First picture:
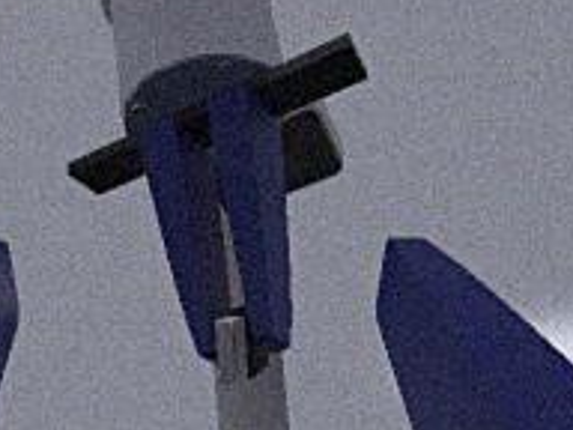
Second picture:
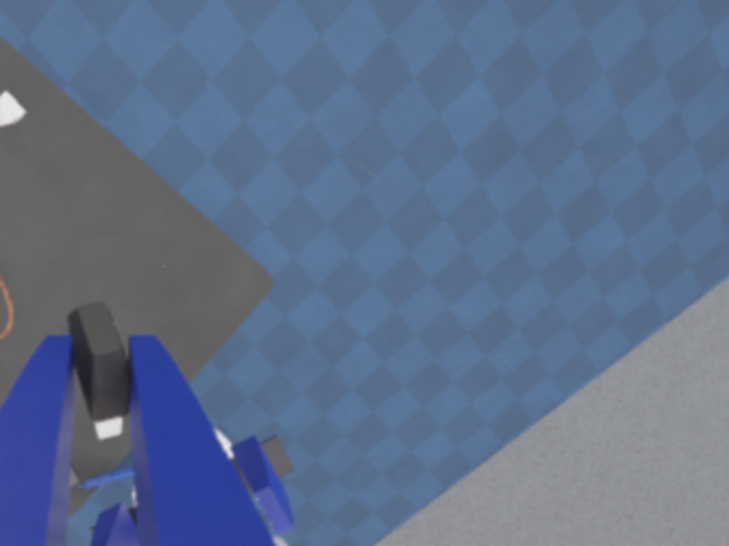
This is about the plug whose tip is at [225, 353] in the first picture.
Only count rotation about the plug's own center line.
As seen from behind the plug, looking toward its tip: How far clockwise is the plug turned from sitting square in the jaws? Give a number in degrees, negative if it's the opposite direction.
-15.6
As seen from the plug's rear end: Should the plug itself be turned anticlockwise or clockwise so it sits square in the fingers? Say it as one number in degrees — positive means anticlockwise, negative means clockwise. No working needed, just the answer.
-15.6
